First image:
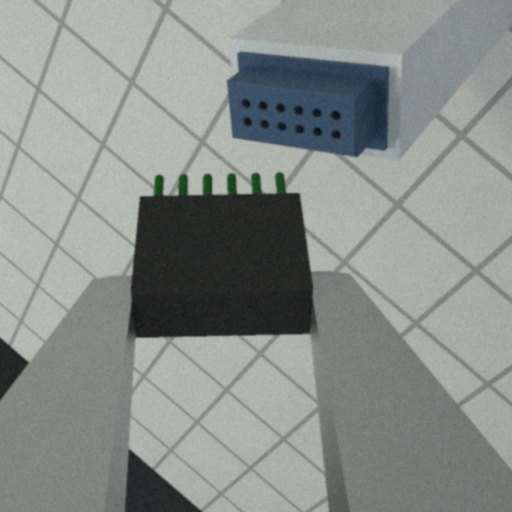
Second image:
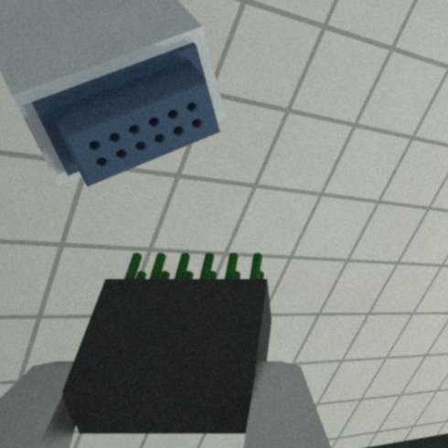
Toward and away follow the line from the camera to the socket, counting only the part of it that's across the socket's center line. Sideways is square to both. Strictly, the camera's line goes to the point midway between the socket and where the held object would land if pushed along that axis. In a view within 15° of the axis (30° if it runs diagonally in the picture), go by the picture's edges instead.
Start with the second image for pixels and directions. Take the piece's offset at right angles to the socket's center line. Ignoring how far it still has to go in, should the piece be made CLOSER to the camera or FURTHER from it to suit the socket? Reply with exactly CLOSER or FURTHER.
CLOSER
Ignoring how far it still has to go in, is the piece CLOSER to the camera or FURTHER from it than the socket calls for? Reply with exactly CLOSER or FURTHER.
FURTHER
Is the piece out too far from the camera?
Yes
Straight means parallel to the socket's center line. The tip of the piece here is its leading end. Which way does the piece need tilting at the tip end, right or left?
Left
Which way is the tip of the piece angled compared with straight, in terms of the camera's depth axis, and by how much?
Away from the camera, 14°
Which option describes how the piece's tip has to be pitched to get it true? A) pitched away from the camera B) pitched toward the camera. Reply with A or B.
B
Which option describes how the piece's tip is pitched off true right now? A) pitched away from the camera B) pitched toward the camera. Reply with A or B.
A
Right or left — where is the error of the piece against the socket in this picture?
Left
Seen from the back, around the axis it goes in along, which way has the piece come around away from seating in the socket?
Clockwise
